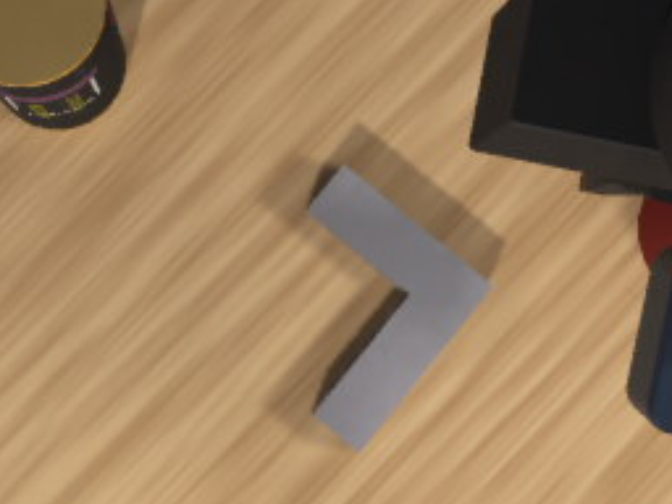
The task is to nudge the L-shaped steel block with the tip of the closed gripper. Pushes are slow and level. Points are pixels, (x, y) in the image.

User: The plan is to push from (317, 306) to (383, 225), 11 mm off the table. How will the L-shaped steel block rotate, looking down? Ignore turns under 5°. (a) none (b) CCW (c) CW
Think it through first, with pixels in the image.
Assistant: In the image, it goes mostly up.
The center of mass is at (390, 303).
The push's line passes left of the center of mass.
Pushing up, left of the center of mass, turns it clockwise.
Answer: c
